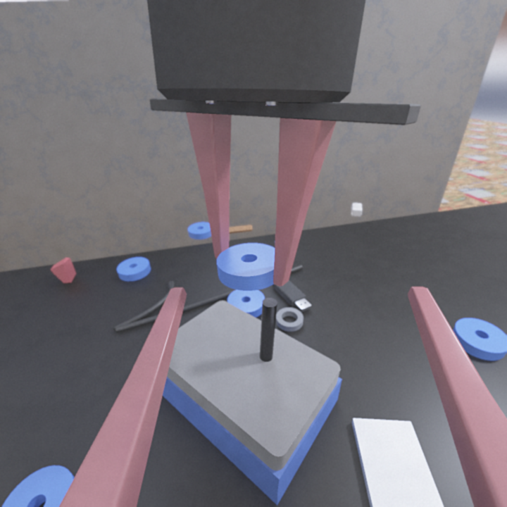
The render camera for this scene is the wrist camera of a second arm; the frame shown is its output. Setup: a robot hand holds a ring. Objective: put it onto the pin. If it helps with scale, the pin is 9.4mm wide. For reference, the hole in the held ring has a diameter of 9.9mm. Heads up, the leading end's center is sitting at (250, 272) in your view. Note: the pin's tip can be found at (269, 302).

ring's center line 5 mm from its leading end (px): (249, 265)
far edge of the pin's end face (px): (269, 297)
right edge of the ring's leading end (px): (281, 271)
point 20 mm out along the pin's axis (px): (271, 275)
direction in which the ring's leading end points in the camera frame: [0.07, 0.87, 0.49]
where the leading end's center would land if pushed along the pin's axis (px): (249, 296)
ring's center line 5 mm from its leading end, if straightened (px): (250, 265)

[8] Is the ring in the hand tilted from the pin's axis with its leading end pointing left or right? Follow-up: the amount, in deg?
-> right, 4.6 degrees

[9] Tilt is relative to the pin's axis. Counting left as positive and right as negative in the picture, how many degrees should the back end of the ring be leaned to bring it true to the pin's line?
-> -4.6°

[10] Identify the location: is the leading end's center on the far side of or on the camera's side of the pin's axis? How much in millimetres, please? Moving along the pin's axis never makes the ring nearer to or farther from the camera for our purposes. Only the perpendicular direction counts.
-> far side, 4.6 mm

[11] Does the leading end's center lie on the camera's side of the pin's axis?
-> no

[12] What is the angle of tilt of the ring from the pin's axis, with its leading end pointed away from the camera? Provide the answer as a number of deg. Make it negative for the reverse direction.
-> 1.2

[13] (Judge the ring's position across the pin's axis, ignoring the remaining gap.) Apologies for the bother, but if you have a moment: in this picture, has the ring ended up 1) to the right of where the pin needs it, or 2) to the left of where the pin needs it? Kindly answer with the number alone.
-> 2

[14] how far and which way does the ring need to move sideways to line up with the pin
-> 12.9 mm right
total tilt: 4.7 degrees
